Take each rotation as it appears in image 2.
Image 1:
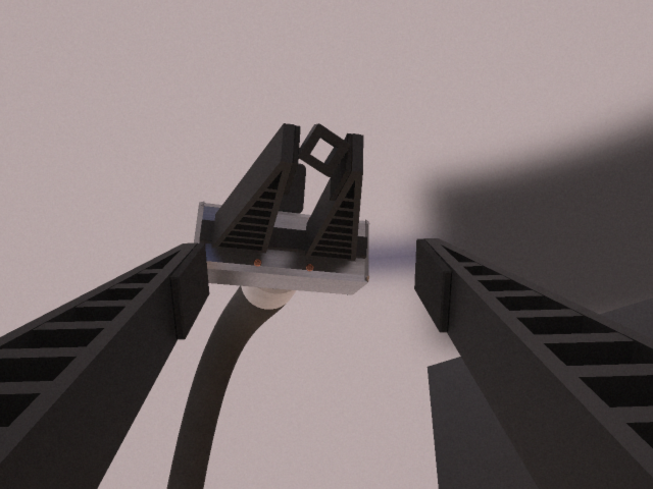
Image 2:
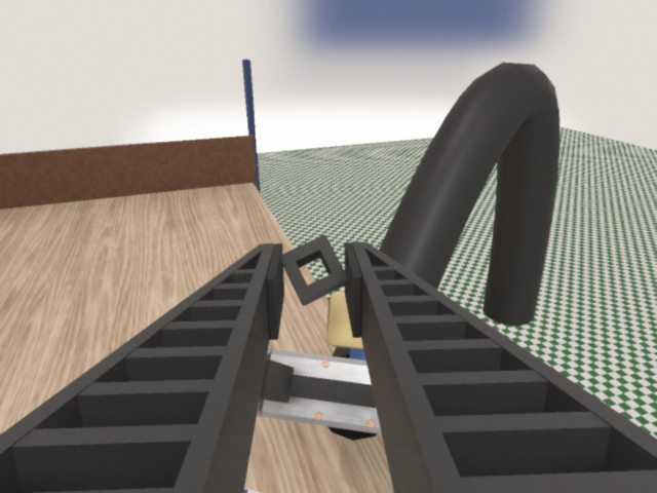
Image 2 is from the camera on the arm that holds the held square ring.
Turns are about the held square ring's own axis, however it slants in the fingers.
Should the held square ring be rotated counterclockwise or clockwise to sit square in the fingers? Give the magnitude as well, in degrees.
25 degrees clockwise
